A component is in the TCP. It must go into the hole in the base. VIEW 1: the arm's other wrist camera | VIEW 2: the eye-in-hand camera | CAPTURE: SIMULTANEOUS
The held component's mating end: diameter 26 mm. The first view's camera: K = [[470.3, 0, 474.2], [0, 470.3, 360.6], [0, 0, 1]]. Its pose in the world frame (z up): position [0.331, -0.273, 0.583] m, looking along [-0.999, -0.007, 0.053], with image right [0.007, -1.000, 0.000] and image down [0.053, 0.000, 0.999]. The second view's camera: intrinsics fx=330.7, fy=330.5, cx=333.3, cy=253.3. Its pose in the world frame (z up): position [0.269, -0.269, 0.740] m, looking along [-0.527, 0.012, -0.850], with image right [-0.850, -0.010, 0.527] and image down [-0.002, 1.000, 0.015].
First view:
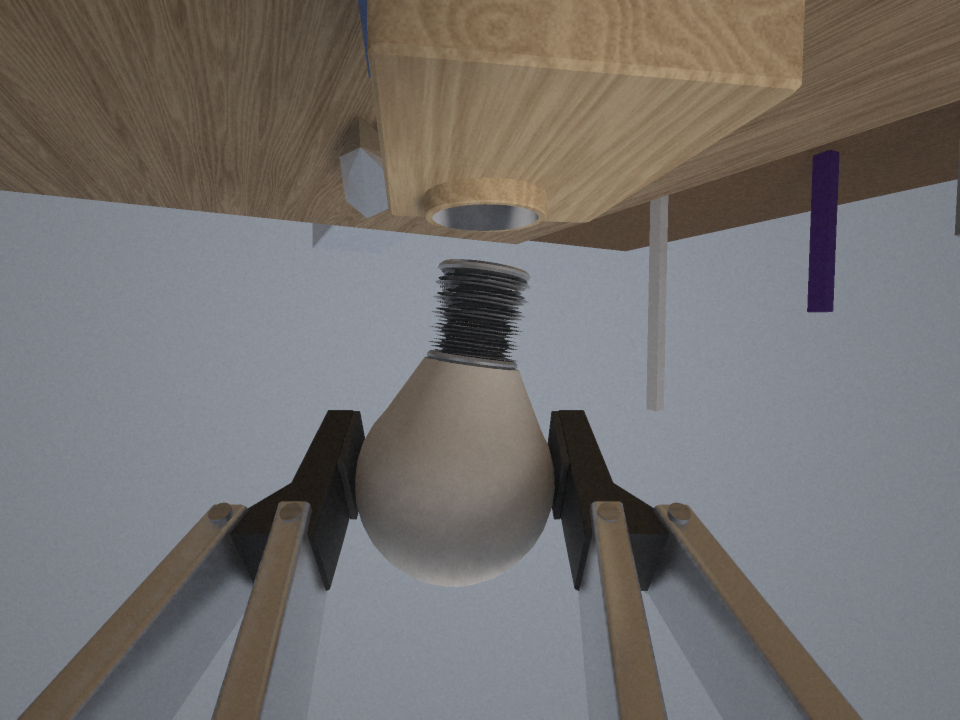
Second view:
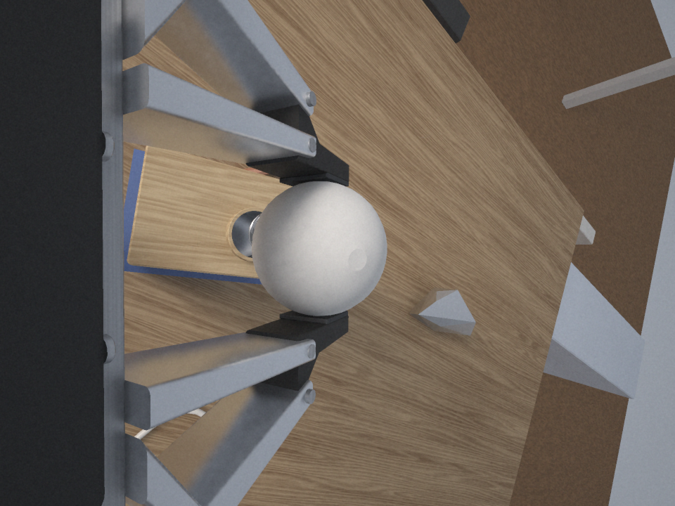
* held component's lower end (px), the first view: (485, 268)
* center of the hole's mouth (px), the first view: (485, 219)
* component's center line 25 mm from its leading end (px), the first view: (472, 359)
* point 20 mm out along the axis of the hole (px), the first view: (485, 296)
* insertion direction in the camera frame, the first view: [0.00, -1.00, -0.05]
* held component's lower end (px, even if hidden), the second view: (270, 234)
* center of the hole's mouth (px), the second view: (255, 234)
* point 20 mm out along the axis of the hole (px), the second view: (268, 233)
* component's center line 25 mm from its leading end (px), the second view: (287, 239)
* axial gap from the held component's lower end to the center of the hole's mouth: 12 mm
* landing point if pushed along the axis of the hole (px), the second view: (262, 234)
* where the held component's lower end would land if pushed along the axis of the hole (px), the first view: (485, 222)
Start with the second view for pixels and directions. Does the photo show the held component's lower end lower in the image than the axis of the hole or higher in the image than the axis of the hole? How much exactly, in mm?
0 mm
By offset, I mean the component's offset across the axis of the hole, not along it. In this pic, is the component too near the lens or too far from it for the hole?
Too far
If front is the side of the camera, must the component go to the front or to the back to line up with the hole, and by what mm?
To the front, 4 mm.
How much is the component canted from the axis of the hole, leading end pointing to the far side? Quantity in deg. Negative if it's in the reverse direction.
2
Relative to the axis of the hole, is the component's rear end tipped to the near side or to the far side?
near side
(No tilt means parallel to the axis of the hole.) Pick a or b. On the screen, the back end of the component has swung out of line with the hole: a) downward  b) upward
a
